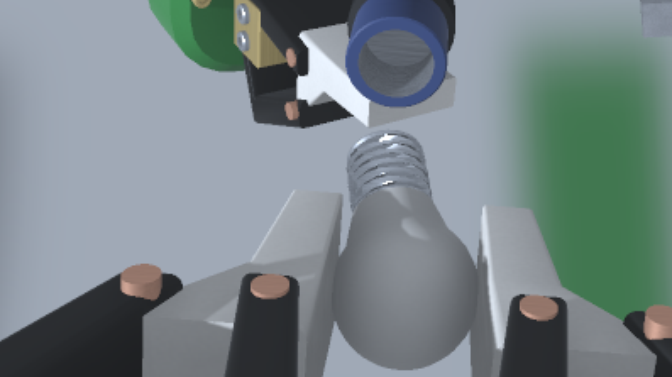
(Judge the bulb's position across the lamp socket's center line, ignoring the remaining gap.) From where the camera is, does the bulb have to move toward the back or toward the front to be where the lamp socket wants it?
front
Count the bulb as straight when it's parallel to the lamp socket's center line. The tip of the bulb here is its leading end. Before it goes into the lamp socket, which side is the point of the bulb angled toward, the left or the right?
It's angled toward the left.
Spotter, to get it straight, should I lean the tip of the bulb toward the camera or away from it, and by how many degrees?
Away from the camera, 11°
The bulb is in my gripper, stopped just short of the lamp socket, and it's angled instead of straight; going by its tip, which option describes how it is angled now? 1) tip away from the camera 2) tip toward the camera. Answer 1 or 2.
2
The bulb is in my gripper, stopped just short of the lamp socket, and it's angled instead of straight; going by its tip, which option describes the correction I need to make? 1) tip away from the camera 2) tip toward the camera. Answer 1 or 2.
1
